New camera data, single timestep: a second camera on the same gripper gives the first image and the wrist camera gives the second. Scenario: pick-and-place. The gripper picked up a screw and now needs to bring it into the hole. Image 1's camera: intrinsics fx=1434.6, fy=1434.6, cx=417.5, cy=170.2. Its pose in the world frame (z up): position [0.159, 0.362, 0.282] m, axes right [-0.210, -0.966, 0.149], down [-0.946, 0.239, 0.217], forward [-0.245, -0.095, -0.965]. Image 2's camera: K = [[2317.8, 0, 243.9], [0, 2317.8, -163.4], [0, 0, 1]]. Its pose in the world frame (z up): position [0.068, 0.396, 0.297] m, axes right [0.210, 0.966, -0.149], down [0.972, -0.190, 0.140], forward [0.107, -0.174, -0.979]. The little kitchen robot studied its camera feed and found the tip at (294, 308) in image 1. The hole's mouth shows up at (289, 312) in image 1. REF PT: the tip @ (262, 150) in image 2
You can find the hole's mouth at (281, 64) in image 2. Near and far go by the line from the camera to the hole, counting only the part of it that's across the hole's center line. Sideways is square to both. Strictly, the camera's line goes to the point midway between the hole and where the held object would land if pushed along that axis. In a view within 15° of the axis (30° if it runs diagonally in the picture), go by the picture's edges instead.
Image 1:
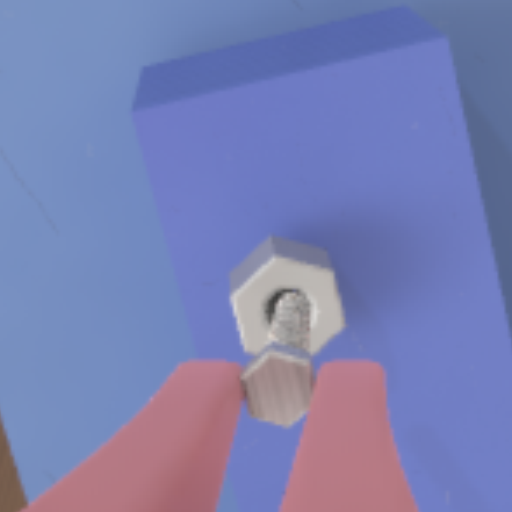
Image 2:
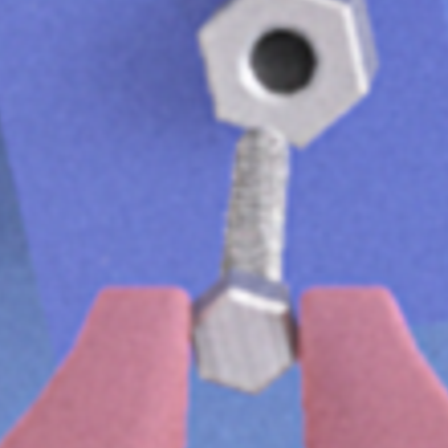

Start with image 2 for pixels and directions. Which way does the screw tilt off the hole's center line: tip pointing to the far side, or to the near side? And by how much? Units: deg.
near side, 2°
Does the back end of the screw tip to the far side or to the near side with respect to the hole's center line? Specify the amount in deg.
far side, 2°
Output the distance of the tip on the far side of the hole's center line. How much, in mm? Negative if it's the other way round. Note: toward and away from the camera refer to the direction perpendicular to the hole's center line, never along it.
3.5
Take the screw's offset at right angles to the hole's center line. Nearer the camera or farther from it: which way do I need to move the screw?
Nearer the camera.
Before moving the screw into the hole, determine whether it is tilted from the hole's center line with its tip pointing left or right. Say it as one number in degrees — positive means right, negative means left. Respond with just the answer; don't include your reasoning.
-8
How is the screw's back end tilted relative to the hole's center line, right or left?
right
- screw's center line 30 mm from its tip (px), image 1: (280, 383)
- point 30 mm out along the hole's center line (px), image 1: (308, 409)
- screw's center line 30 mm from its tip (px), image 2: (244, 330)
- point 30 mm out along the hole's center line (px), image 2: (220, 171)
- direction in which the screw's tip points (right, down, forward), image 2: [0.04, -0.24, 0.97]
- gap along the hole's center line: 10.7 mm
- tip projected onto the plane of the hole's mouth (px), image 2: (281, 113)
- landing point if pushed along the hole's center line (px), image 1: (288, 280)
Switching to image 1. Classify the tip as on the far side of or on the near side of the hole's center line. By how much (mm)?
near side, 3.9 mm
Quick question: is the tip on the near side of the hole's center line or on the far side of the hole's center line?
near side
